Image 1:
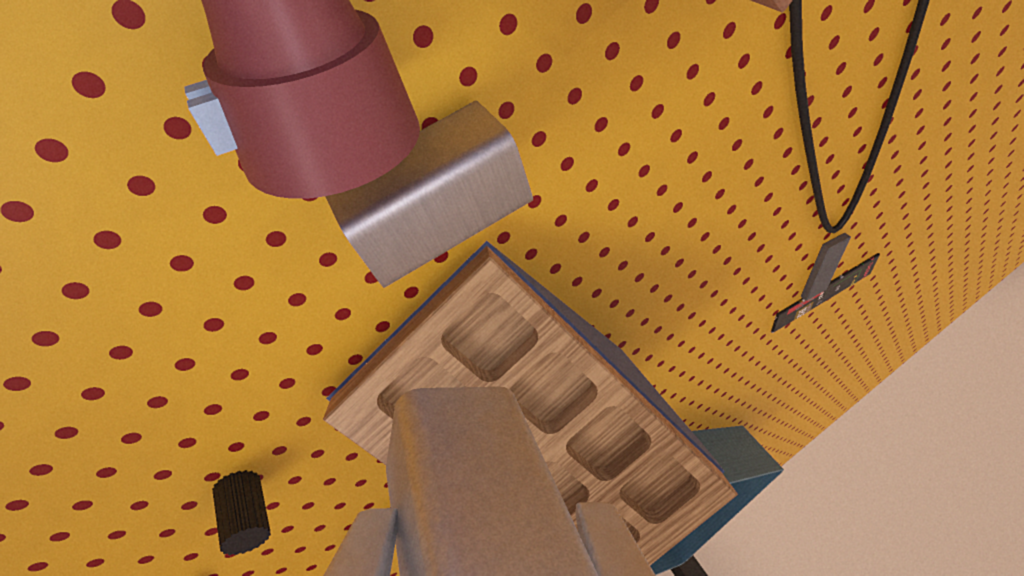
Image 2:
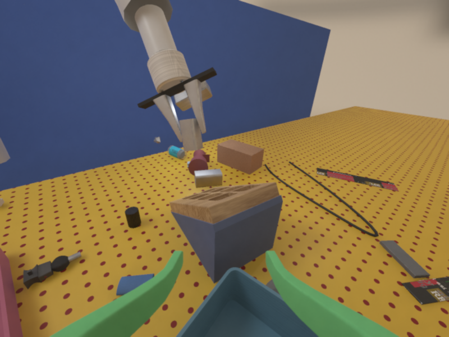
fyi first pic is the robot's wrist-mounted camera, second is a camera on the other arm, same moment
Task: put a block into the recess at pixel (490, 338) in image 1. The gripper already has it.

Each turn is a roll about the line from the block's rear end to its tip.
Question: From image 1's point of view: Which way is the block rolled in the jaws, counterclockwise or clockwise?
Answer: clockwise
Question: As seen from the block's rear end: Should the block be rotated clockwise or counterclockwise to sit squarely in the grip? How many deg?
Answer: counterclockwise, 12°
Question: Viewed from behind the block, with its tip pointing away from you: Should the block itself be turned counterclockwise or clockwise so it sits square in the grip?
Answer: counterclockwise
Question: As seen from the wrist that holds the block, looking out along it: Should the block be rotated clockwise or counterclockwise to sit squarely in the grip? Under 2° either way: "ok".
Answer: counterclockwise
